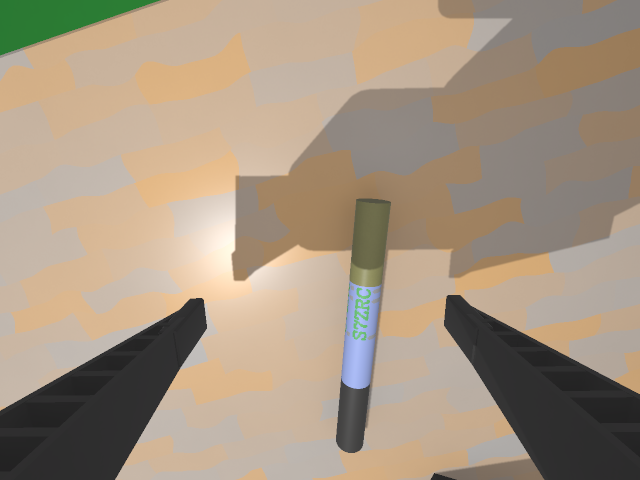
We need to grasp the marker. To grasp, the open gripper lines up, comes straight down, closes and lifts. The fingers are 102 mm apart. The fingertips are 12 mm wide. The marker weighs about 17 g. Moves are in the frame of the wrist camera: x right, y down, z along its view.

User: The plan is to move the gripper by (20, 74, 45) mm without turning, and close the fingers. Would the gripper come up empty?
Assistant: No

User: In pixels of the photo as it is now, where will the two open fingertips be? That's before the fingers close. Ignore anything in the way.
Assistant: (269, 423) and (448, 421)

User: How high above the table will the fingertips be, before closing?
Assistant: 8 mm
